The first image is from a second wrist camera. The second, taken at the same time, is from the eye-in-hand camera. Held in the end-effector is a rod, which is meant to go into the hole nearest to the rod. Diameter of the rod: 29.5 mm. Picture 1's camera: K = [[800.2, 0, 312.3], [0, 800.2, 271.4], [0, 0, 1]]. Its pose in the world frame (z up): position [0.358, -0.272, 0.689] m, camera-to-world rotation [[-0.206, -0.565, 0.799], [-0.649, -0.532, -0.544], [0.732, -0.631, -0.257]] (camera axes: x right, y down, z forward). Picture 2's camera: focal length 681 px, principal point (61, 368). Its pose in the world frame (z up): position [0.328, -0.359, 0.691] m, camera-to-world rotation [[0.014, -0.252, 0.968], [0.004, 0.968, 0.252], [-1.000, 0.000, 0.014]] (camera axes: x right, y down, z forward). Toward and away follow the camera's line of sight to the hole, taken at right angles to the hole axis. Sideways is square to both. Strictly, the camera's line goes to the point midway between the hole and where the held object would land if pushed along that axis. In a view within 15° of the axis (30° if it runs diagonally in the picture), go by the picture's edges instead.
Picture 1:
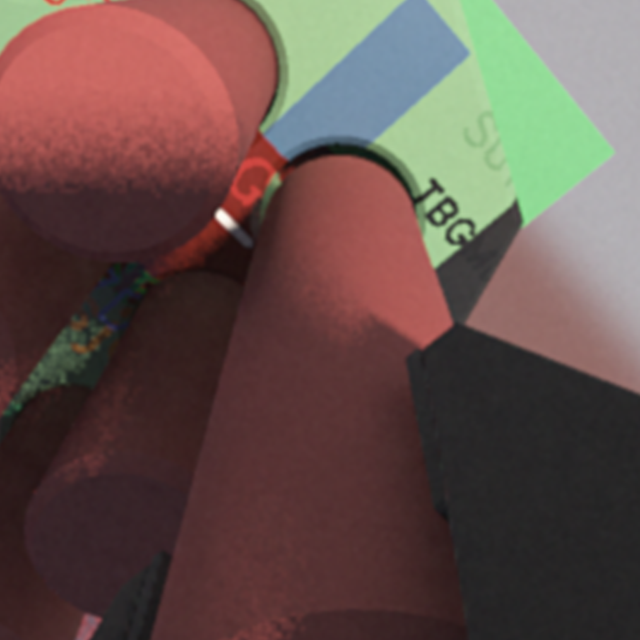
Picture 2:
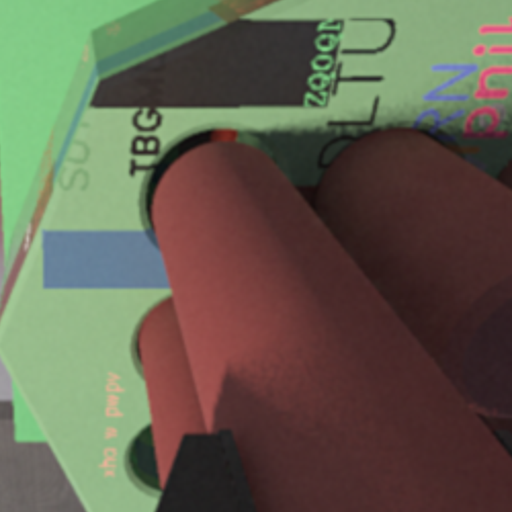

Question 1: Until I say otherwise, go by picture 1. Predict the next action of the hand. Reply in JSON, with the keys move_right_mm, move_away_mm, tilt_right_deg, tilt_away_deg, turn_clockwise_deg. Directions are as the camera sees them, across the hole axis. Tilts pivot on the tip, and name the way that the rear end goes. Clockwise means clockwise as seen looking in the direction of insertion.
{"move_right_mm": -0.1, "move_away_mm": -0.1, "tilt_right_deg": 0, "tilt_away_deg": 0, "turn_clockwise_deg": 0}
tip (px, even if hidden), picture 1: (338, 228)
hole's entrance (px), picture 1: (338, 222)
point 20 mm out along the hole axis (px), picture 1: (339, 256)
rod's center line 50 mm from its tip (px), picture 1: (342, 340)
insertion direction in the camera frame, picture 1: [0.02, -0.36, 0.93]
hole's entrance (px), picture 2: (214, 199)
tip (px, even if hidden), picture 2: (217, 204)
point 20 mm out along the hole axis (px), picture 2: (231, 233)
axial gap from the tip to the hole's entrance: 3.6 mm
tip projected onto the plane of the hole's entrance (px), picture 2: (214, 199)
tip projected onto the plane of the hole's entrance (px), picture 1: (338, 223)
